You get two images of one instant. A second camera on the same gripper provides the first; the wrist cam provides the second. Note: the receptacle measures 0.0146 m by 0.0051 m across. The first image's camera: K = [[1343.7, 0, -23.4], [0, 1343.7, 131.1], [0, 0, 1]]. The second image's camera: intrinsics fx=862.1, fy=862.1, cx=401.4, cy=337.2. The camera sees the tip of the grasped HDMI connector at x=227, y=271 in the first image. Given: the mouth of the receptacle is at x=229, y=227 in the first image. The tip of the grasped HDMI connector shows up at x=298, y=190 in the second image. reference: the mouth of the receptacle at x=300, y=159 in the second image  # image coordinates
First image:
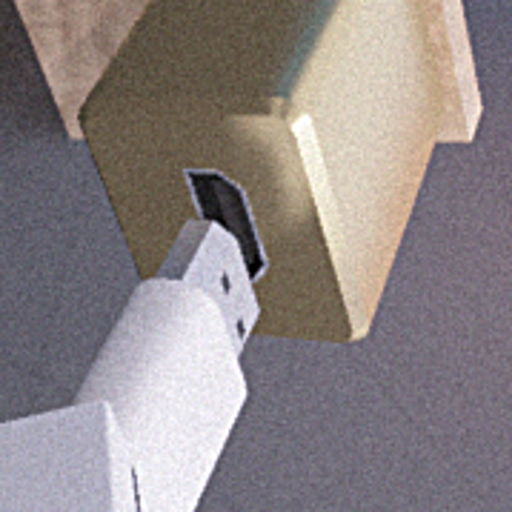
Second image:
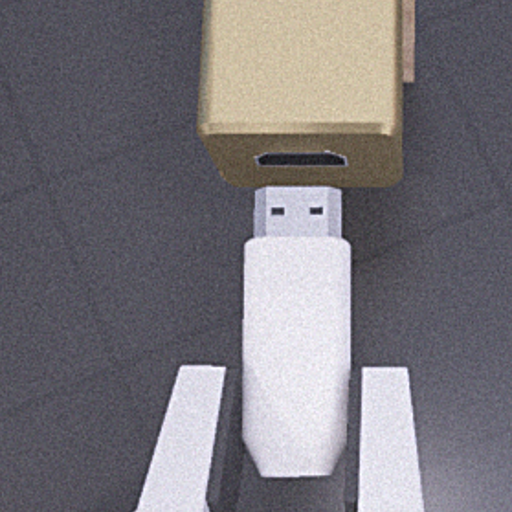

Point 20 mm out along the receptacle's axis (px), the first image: x=159, y=373
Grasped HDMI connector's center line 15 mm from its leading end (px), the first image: x=168, y=388
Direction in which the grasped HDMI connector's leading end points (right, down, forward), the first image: [0.47, -0.64, 0.61]
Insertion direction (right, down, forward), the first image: [0.44, -0.63, 0.64]
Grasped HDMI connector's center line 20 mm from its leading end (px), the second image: x=297, y=310
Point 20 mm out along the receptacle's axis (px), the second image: x=297, y=274
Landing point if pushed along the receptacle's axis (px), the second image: x=299, y=154
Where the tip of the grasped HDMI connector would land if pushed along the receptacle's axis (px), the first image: x=247, y=228
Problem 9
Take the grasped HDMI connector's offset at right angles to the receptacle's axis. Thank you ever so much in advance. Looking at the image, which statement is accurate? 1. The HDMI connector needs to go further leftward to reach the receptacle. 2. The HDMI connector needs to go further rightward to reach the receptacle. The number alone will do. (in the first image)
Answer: 1
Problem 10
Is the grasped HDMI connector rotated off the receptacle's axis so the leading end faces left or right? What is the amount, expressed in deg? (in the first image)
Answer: Right, 1 degree
